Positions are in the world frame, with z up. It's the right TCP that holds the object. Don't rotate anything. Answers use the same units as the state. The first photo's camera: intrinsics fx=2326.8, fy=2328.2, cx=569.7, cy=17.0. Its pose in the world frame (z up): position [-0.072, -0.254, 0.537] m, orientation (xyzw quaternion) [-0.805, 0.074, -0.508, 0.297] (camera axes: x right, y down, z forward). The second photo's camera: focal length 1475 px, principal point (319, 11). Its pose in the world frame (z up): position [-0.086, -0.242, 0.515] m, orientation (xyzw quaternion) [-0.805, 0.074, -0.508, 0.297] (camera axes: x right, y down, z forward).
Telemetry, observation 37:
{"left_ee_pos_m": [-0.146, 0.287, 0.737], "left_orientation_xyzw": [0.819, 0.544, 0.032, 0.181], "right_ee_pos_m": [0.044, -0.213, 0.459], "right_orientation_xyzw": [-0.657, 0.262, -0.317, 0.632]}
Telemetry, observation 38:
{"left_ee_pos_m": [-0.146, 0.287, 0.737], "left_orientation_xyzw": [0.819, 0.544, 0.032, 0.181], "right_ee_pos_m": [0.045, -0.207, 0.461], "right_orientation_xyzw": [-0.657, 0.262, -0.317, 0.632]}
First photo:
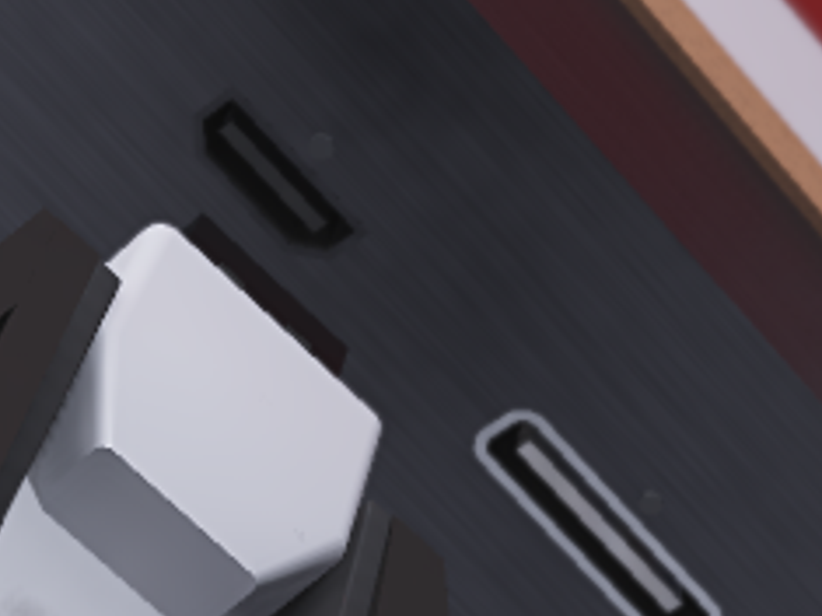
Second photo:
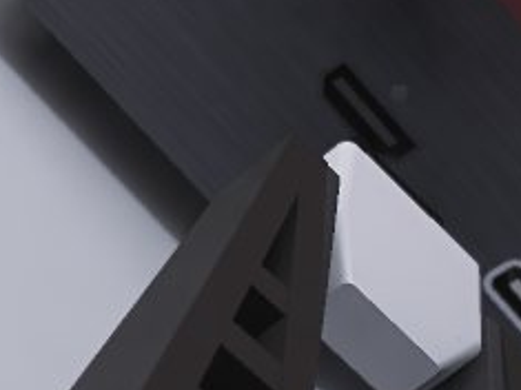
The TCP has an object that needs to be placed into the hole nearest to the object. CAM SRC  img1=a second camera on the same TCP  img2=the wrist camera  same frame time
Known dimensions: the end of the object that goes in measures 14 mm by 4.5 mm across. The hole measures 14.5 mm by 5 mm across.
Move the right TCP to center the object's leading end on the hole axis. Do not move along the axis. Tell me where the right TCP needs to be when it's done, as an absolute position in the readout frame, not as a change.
[0.045, -0.207, 0.457]
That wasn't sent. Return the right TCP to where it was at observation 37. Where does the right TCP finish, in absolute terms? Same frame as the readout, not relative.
[0.044, -0.213, 0.459]
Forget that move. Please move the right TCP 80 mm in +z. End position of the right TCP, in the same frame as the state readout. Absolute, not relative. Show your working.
Now at [0.045, -0.207, 0.461]
Move by [0.000, 0.000, 0.080]
x: 0.045 + 0.000 = 0.045
y: -0.207 + 0.000 = -0.207
z: 0.461 + 0.080 = 0.541
So: [0.045, -0.207, 0.541]
